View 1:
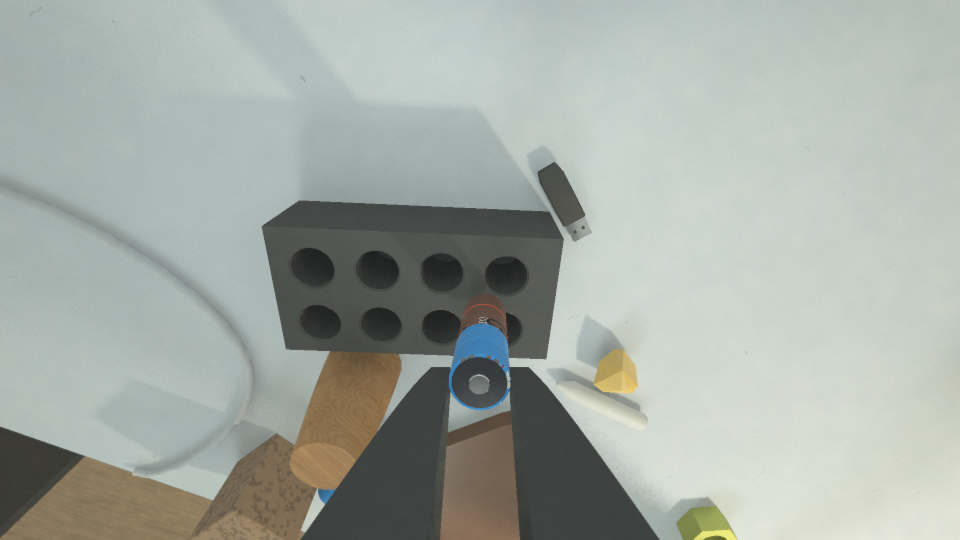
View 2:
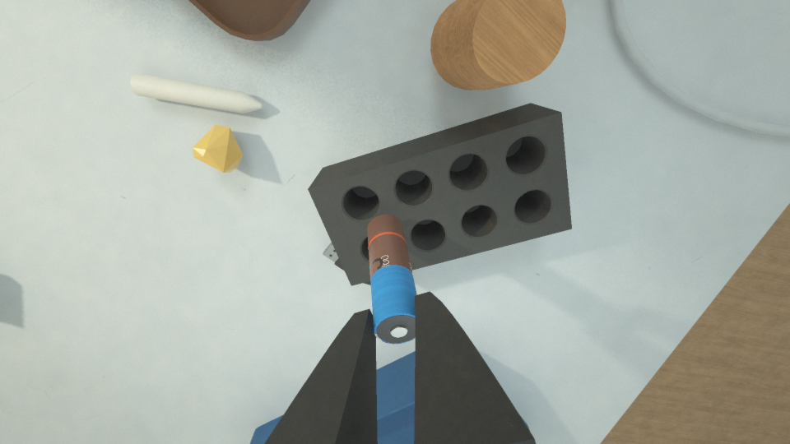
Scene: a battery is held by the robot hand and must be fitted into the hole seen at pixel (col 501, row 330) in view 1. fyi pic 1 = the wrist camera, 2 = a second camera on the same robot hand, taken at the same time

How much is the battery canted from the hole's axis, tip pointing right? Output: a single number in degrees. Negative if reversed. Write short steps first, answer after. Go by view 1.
Tip at x=484, y=313
50 mm back along its center line: x=481, y=356
If it were straight, that would be at x=486, y=380
The difference has a component of 3.1 px left
At about 2.57 px/mm, that's 3.1 / 2.57 = 1.2 mm
Its rear end leans asin(1.2 / 50) = 1° that way, so its tip points right
Answer: 1
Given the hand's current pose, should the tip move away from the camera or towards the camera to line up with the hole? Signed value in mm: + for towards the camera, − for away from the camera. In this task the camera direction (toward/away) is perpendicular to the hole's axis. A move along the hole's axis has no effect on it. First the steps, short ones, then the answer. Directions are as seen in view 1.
View 1: tip at x=484, y=313, hole at x=501, y=330
View 2: tip at x=385, y=228, hole at x=361, y=204
Let g be the gap along the axis, d the offset away from view 1's camera, and s the offset to the right in view 1
s ≈ -8.4 mm
In view 1 it looks -9.2 mm out along the axis: 0.56 g + 0.83 d + 0.03 s = -9.2
In view 2 it looks 10.6 mm out along the axis: 0.4 g - 0.72 d + 0.57 s = 10.6
Solving: g = 8.6 mm, d = -16.6 mm
Answer: -16.6
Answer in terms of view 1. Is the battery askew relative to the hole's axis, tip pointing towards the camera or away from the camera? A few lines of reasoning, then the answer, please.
If it were straight, the battery would be seen about 32° from end-on
It's seen about 20° from end-on
Its rear end leans 32 - 20 = 12° towards the camera, so its tip points away from the camera
Answer: Away
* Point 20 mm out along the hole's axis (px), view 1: x=503, y=353
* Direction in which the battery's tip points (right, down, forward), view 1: [0.04, -0.23, 0.97]
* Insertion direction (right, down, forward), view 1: [0.00, -0.43, 0.90]
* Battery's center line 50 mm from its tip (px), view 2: x=393, y=293
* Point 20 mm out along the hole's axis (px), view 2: x=357, y=218
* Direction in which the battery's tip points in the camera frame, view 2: [-0.11, -0.59, 0.80]
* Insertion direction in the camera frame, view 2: [0.00, -0.43, 0.90]
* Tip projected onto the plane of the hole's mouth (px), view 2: x=385, y=222
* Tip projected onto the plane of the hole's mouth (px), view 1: x=484, y=304
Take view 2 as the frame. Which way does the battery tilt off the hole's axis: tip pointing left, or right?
Left
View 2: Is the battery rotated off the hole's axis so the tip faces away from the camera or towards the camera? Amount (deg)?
Towards, 10°
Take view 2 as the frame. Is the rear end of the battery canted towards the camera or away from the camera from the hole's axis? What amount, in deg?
Away, 10°
